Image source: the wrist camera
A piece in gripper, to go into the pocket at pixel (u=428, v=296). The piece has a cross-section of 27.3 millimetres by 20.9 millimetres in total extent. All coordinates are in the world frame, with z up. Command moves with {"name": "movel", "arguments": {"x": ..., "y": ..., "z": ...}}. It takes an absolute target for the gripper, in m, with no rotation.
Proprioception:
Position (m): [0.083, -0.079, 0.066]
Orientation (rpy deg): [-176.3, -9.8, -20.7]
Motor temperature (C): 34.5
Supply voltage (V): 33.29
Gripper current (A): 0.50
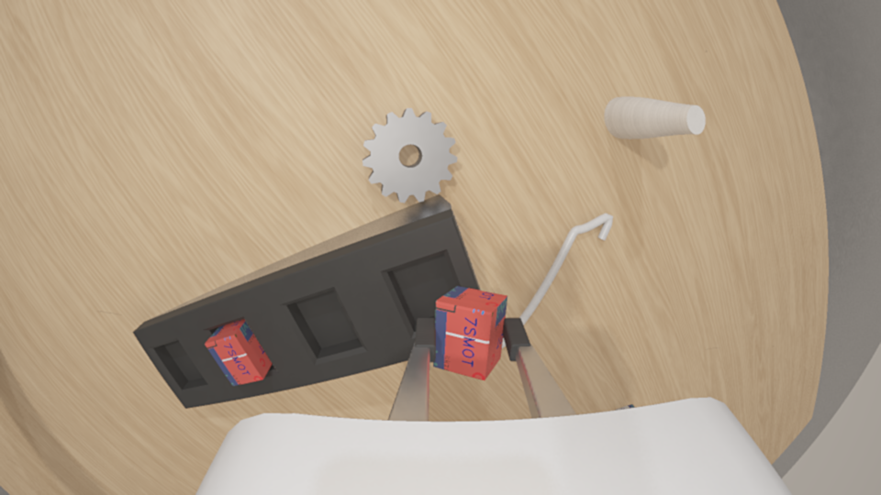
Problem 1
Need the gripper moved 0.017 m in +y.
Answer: {"name": "movel", "arguments": {"x": 0.083, "y": -0.062, "z": 0.066}}
